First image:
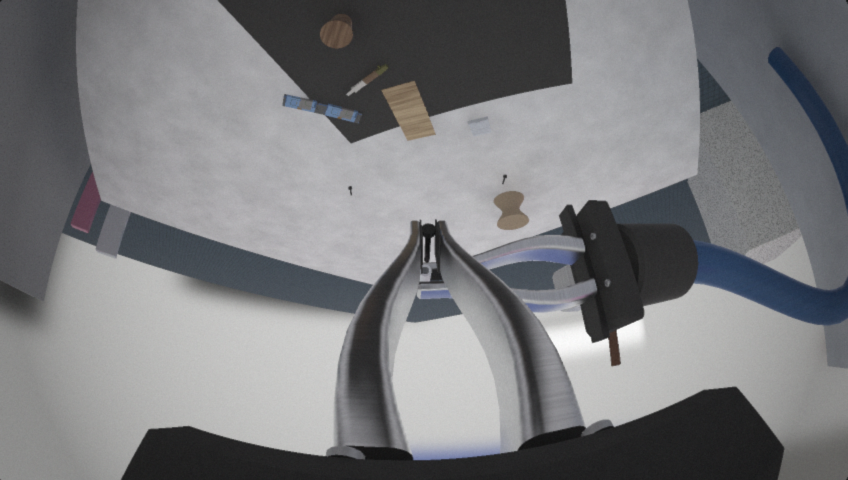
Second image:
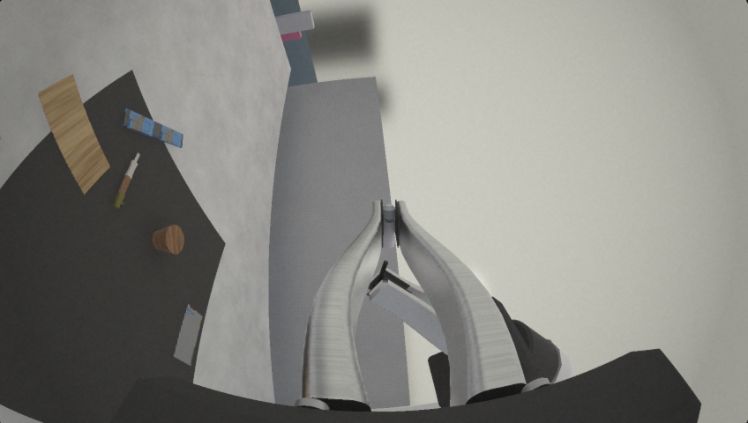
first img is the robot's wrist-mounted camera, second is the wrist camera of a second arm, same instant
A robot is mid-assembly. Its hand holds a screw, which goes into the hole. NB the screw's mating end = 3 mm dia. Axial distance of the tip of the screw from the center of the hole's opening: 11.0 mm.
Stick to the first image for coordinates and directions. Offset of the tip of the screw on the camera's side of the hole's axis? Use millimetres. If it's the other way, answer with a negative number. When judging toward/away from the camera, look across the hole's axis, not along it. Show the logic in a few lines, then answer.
The first image: leading end at (426, 260), hole at (425, 270)
The second image: leading end at (386, 261), hole at (388, 244)
Let g be the gap along the axis, d the offset away from the first image's camera, and s the offset to the right in the first image
s ≈ 0.2 mm
In the first image it looks 5.3 mm out along the axis: 0.39 g + 0.92 d = 5.3
In the second image it looks 9.9 mm out along the axis: 0.88 g + 0.12 d + 0.47 s = 9.9
Solving: g = 11.0 mm, d = 1.1 mm
Answer: -1.1

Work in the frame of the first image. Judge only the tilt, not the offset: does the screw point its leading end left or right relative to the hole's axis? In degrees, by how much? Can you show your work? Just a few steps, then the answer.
Leading end at (426, 260)
20 mm back along its center line: (428, 233)
If it were straight, that would be at (429, 242)
The difference has a component of 2.3 px left
At about 2.12 px/mm, that's 2.3 / 2.12 = 1.1 mm
Its rear end leans asin(1.1 / 20) = 3° that way, so its leading end points right
Answer: Right, 3°

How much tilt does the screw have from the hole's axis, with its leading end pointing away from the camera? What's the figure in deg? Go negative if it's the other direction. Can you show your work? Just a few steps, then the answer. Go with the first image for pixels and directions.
Leading end at (426, 260)
20 mm back along its center line: (428, 233)
If it were straight, that would be at (429, 242)
The difference has a component of 9.3 px away from the camera
At about 1.85 px/mm, that's 9.3 / 1.85 = 5.0 mm
Its rear end leans asin(5.0 / 20) = 14° that way, so its leading end points toward the camera
Answer: -14
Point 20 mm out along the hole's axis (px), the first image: (427, 254)
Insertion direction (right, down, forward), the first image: [-0.05, 0.48, 0.88]
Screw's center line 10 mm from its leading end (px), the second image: (381, 275)
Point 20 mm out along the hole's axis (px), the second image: (387, 273)
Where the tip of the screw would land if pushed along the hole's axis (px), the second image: (386, 245)
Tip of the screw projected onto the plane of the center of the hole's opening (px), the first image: (425, 268)
